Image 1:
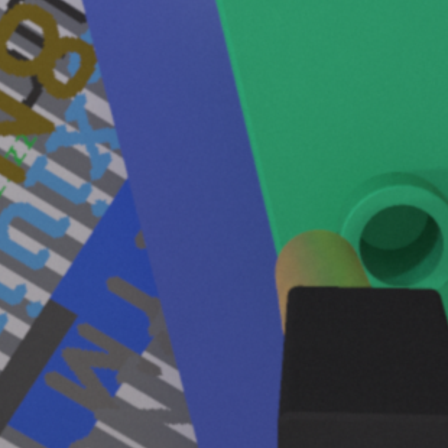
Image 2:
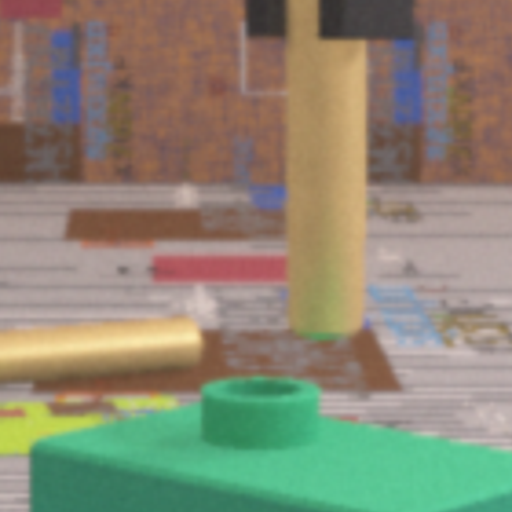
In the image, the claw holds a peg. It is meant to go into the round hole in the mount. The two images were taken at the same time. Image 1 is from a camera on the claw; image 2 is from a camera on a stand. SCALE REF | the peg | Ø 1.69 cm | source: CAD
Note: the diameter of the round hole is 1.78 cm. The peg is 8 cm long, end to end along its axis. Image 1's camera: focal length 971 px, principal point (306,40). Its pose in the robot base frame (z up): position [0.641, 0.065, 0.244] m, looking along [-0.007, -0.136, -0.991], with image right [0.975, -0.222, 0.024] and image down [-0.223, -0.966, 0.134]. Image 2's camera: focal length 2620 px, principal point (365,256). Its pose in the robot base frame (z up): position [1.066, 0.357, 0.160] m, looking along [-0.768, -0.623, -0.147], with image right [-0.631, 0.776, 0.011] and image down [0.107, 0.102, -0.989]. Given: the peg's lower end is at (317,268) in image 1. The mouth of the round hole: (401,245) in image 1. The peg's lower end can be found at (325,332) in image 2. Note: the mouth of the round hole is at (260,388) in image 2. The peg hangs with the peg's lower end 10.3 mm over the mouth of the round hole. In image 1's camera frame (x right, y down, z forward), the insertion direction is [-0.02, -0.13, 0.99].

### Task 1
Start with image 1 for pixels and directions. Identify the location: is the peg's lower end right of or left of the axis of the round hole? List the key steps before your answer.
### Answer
Tip at (317,268), round hole at (401,245)
Gap along the axis ≈ 10.3 mm
Pushed straight in, it lands at (315,250)
Its miss has a component of 85.1 px left
Scale that way ≈ 4.78 px/mm
Offset = 85.1 / 4.78 = 17.8 mm
So: left
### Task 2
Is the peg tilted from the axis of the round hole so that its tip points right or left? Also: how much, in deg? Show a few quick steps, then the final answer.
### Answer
Tip at (317,268)
10 mm back along its center line: (321,284)
If it were straight, that would be at (318,288)
The difference has a component of 3.4 px right
At about 5.3 px/mm, that's 3.4 / 5.3 = 0.6 mm
Its back end leans asin(0.6 / 10) = 3° that way, so its tip points left
So: left, 3 deg
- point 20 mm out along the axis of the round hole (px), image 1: (414,282)
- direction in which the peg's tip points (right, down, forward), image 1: [-0.08, -0.07, 0.99]
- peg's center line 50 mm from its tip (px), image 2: (326,107)
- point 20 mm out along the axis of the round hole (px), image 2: (261,297)
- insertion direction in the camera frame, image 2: [-0.01, 0.99, 0.15]
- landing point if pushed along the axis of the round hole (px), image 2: (325,378)
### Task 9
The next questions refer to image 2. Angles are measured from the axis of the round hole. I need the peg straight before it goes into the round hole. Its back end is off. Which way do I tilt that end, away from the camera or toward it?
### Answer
Away from the camera.
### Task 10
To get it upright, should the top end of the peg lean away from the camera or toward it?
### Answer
away
